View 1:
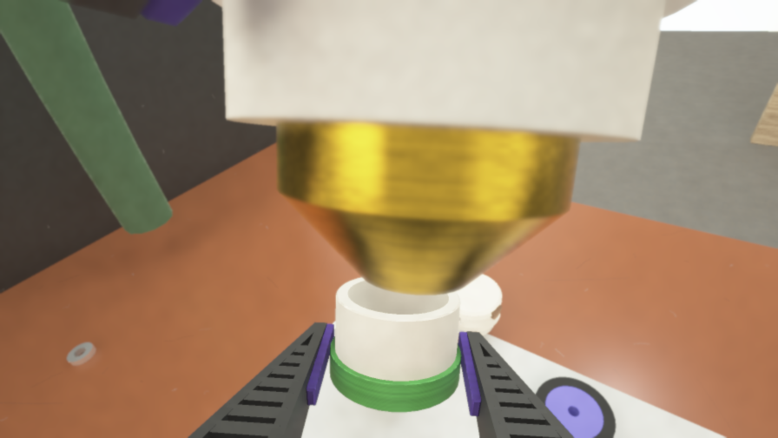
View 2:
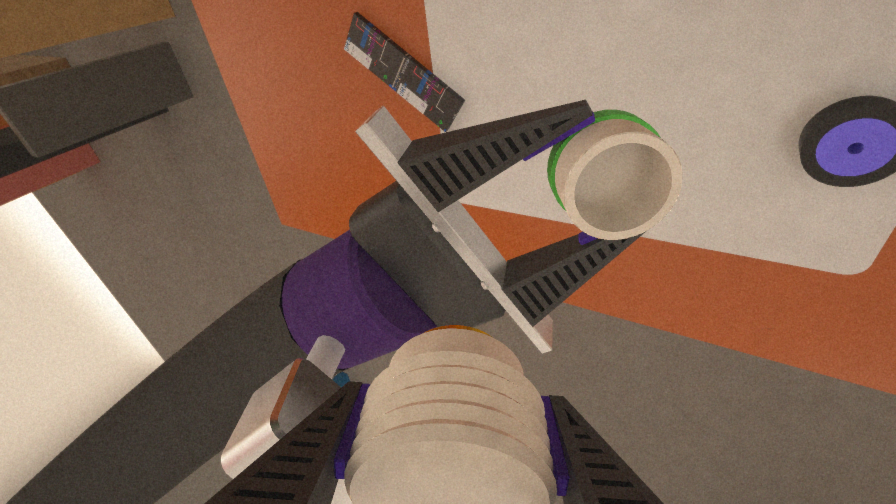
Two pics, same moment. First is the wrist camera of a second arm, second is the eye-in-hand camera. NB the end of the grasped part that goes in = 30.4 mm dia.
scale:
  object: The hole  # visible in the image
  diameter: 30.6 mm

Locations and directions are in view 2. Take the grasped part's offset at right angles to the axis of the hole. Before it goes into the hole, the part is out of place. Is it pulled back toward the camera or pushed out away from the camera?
Pushed out

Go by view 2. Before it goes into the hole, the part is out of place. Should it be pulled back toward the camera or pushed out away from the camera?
Pulled back

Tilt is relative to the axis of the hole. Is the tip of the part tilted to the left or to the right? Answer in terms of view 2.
The tip is tilted to the right.

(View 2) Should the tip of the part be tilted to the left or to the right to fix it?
The tip should be tilted to the left.

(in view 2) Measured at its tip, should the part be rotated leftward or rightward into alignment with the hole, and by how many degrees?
Leftward, 1.8°

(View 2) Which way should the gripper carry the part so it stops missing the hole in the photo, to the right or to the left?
It should carry it to the right.
